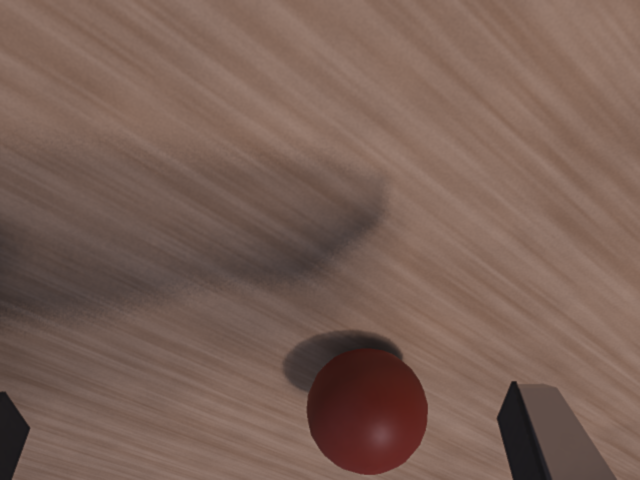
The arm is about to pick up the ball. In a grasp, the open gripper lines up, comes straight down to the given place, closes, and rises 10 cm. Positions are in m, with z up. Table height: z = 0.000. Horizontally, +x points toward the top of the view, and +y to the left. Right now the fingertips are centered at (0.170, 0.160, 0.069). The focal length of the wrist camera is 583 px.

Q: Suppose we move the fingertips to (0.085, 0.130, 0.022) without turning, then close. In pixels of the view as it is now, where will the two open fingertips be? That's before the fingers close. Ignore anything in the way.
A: (236, 414) and (502, 409)

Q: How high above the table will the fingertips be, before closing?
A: 0.022 m

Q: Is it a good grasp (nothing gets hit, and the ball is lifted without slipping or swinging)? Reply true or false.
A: true
